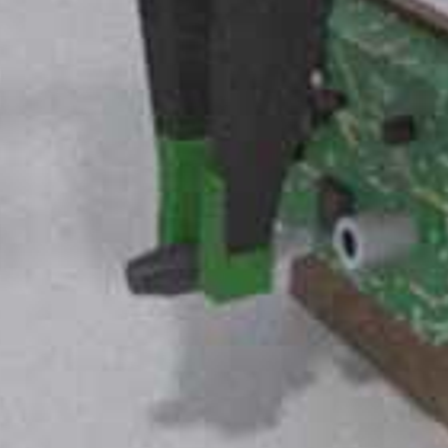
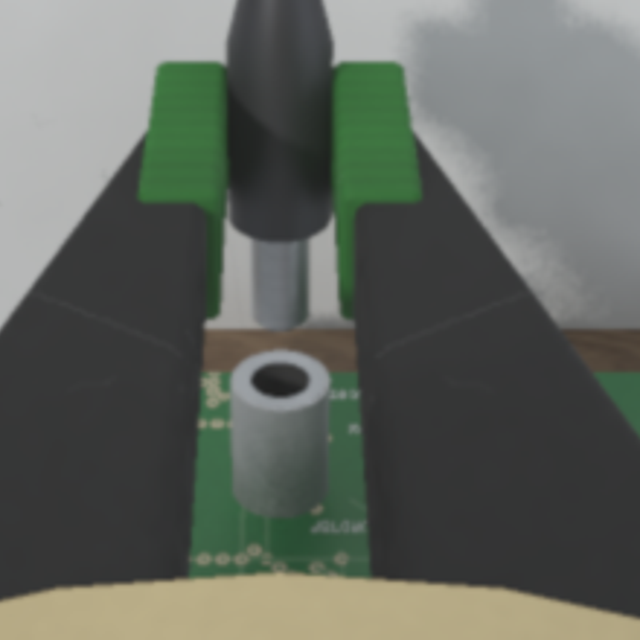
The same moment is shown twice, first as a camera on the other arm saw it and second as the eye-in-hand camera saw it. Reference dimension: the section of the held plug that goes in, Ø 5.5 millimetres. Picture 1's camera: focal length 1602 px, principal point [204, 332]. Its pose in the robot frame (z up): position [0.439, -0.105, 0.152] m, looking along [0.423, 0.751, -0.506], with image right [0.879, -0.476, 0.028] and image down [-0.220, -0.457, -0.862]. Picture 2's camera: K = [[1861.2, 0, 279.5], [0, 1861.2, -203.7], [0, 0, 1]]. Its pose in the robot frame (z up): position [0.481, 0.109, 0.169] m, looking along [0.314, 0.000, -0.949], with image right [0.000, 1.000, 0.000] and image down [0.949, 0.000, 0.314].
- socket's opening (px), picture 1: [348, 243]
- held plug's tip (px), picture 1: [309, 238]
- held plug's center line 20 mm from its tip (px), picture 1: [211, 260]
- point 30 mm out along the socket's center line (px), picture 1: [204, 277]
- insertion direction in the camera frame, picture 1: [0.88, -0.22, 0.42]
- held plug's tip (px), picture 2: [280, 319]
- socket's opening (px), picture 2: [280, 380]
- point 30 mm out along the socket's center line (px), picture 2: [280, 96]
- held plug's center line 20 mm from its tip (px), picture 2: [280, 125]
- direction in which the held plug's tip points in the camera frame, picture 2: [0.00, 0.95, 0.31]
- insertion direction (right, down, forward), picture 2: [0.00, 0.95, 0.31]
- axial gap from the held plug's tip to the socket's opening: 8.7 mm
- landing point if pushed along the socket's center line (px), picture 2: [280, 400]
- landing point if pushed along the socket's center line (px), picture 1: [350, 228]
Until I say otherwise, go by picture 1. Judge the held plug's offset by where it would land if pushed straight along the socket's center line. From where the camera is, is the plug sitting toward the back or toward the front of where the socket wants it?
front
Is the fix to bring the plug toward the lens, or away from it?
Away from the lens, 1.6 mm.
